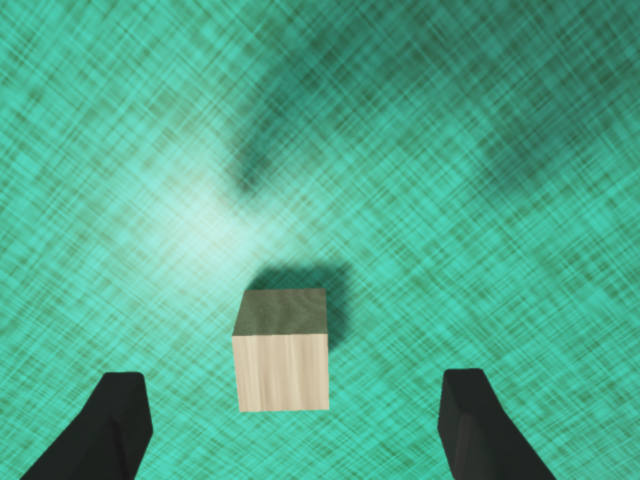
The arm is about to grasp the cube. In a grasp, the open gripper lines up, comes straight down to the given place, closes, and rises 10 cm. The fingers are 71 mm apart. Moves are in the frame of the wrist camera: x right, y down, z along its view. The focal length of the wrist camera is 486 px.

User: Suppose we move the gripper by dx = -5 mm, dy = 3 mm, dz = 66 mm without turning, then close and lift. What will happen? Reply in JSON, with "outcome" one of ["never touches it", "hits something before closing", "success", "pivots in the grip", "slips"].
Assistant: {"outcome": "success"}

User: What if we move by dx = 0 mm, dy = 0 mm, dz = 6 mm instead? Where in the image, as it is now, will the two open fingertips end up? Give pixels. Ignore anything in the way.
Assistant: (157, 395) and (434, 392)

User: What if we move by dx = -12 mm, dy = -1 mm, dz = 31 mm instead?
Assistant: (146, 367) and (377, 365)

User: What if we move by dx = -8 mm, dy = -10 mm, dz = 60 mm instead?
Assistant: (184, 320) and (377, 318)

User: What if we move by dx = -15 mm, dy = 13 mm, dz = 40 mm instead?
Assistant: (145, 401) and (362, 399)
